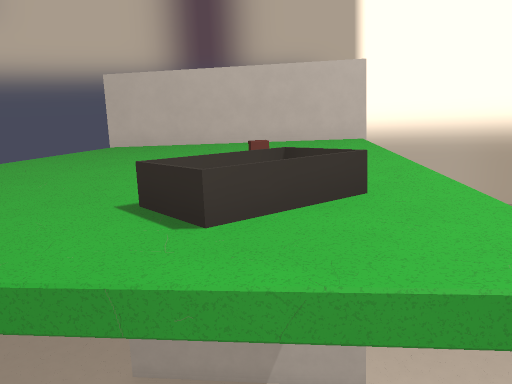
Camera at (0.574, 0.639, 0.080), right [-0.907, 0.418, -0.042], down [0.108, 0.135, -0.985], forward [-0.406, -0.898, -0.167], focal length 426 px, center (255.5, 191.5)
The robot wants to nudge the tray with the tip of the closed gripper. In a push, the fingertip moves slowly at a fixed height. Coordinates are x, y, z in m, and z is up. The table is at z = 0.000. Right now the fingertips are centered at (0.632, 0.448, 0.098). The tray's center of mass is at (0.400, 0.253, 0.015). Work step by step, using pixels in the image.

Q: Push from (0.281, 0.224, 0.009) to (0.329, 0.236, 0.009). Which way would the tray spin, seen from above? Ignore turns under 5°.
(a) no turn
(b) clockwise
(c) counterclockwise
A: Center of mass: (255, 185)
Path: (336, 176) to (306, 181)
The line of the push goes through the center of mass.
That leaves almost no lever to turn it.
Answer: a
